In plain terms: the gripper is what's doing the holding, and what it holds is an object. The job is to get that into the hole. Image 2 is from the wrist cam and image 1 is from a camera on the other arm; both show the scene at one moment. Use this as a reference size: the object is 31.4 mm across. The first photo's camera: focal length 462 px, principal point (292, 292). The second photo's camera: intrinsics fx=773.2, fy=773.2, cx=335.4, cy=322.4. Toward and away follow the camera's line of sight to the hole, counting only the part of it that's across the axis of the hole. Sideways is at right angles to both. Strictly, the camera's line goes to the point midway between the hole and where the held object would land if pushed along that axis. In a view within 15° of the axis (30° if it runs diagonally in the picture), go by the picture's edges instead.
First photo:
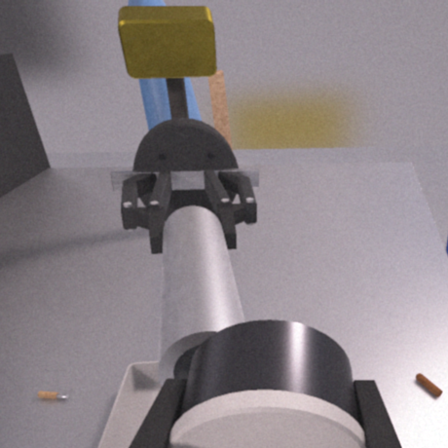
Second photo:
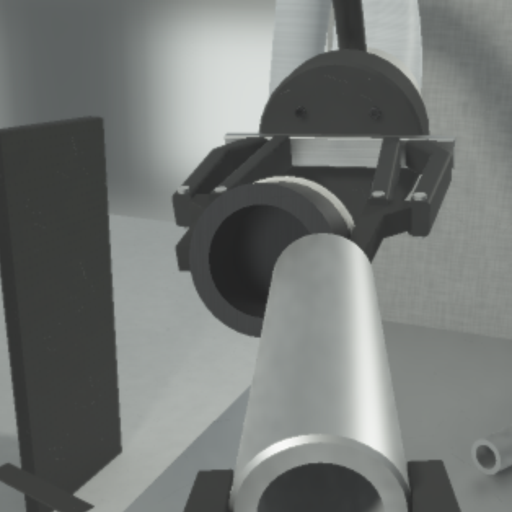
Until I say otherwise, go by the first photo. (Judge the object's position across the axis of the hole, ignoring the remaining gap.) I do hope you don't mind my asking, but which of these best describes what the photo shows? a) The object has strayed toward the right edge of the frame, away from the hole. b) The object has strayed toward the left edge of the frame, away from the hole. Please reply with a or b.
b
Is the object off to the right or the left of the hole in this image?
The left
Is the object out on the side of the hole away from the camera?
Yes
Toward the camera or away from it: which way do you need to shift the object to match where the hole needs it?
Toward
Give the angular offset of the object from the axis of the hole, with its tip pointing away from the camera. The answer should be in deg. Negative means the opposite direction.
-12.9
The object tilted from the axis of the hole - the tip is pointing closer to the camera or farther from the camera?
closer
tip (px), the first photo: (207, 370)
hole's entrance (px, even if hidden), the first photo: (271, 376)
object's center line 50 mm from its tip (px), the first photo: (199, 294)
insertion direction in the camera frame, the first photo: [0.00, 0.66, -0.75]
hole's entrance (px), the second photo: (262, 262)
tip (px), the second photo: (323, 282)
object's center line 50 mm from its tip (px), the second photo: (322, 350)
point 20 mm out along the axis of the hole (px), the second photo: (242, 270)
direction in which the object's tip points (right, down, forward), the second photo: [-0.01, -0.39, 0.92]
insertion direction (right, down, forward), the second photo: [0.20, -0.19, 0.96]
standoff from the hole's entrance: 6 mm
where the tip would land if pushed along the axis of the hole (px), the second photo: (327, 279)
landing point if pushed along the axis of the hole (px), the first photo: (205, 385)
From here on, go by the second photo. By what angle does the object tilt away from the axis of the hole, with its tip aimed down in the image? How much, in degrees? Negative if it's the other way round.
-15.8
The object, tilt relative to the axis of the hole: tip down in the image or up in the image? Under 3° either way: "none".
up
